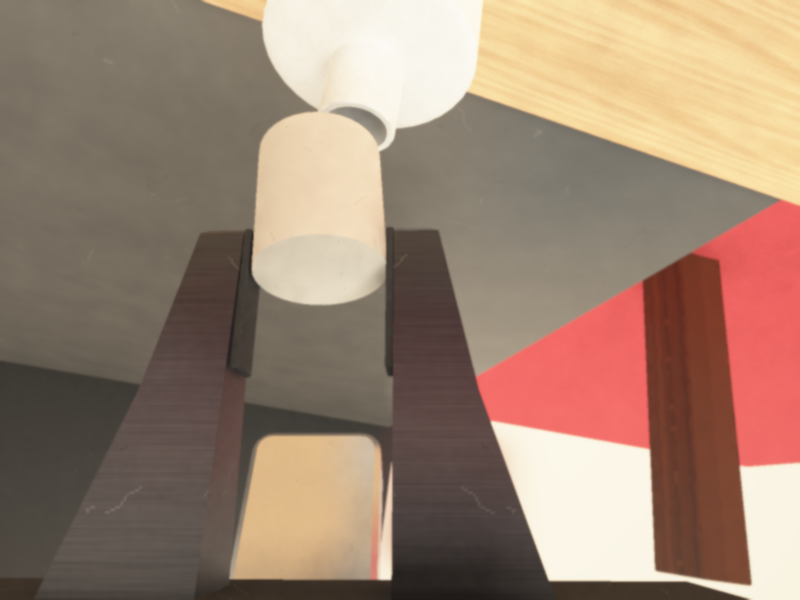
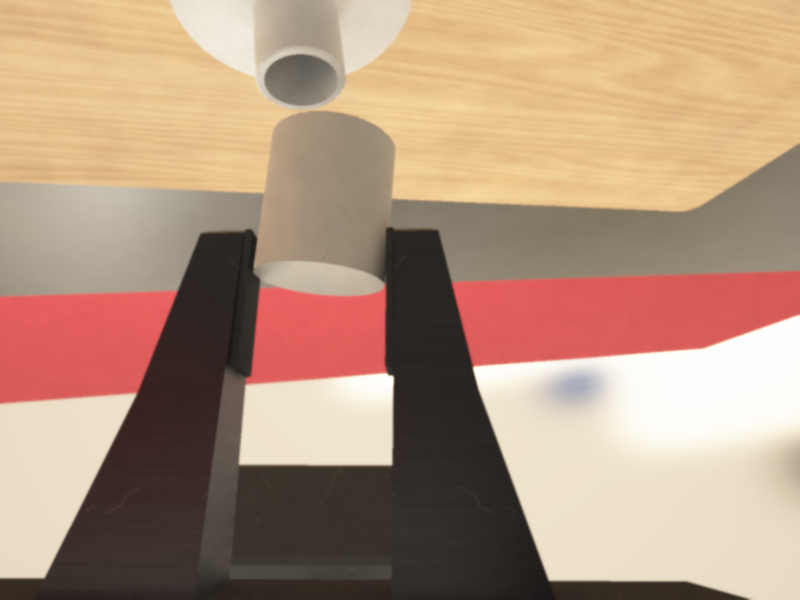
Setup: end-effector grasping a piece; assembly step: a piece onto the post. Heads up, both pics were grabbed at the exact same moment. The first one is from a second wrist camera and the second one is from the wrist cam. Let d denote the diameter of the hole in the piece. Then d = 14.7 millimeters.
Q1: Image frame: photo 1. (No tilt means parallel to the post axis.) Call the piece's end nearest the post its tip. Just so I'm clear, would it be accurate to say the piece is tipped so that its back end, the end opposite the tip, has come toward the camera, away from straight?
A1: Yes
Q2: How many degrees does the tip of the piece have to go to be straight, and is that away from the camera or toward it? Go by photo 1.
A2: 9°, toward the camera
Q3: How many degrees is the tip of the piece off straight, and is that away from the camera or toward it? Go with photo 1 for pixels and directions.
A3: 9°, away from the camera
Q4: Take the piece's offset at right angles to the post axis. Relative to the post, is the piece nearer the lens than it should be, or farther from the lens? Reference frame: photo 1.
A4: Nearer
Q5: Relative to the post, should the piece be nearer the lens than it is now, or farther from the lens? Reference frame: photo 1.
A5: Farther
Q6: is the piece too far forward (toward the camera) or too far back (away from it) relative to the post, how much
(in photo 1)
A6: too far forward, 2.7 mm
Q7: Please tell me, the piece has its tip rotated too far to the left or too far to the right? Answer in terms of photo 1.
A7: Too far to the left.
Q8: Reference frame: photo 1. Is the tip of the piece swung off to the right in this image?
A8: No.
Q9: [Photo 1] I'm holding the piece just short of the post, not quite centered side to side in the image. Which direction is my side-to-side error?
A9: Leftward.
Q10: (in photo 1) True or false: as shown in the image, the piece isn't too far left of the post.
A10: False
